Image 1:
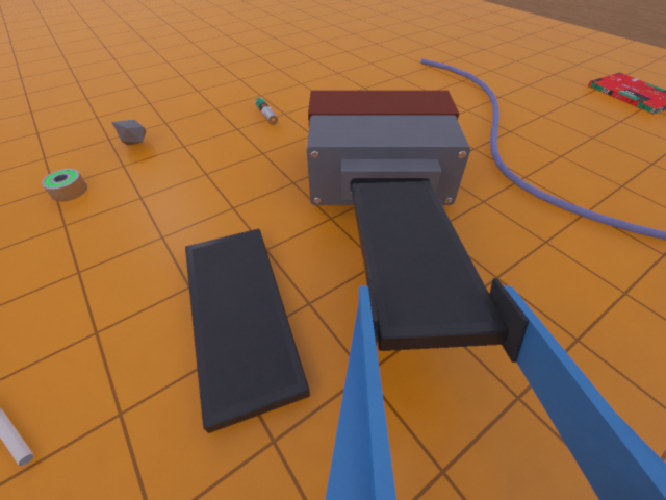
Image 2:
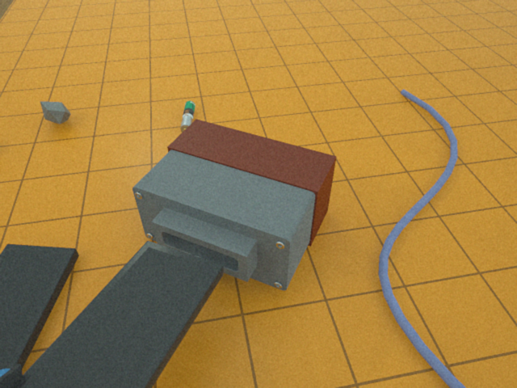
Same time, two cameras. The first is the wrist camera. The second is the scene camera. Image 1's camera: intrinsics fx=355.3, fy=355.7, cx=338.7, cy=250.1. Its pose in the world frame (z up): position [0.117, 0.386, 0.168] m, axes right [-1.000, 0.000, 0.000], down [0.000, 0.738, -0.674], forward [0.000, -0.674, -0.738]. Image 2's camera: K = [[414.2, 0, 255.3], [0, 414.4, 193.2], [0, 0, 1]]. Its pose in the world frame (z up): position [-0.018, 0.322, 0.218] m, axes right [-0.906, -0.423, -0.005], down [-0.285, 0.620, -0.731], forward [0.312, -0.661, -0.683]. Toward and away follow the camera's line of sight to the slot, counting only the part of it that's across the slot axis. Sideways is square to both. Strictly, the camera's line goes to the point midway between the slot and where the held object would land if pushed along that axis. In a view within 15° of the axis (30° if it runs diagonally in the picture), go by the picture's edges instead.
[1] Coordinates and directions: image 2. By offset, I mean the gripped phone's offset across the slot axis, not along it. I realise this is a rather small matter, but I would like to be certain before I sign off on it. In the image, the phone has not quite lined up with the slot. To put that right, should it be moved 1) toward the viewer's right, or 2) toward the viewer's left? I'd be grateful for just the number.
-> 1

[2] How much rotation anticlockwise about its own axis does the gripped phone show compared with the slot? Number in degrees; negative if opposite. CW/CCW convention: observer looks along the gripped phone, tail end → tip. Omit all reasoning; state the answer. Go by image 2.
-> 0.0

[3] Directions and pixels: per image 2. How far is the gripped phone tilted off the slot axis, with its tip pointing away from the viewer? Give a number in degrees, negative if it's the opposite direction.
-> 9.1

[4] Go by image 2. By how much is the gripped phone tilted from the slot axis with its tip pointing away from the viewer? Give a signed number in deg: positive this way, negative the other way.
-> 9.1

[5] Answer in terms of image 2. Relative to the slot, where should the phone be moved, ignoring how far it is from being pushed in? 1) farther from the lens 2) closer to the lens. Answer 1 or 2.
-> 1

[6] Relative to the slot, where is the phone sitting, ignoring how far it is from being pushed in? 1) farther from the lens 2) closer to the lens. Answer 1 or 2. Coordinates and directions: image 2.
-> 2
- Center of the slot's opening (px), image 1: (389, 186)
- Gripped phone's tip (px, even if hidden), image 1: (390, 188)
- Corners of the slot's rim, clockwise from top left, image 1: (350, 178), (430, 178), (427, 193), (350, 193)
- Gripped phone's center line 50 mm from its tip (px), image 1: (406, 234)
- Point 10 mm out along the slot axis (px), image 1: (391, 195)
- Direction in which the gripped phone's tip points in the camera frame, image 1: [-0.06, -0.63, 0.77]
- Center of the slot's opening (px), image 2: (199, 251)
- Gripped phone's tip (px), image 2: (184, 257)
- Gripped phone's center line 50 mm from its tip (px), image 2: (134, 322)
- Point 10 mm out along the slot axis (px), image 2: (190, 263)
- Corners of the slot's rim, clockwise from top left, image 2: (161, 231), (237, 259), (238, 272), (164, 244)
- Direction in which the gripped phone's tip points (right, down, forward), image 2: [0.36, -0.52, 0.77]
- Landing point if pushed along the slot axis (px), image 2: (195, 242)
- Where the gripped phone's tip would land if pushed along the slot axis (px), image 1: (388, 176)
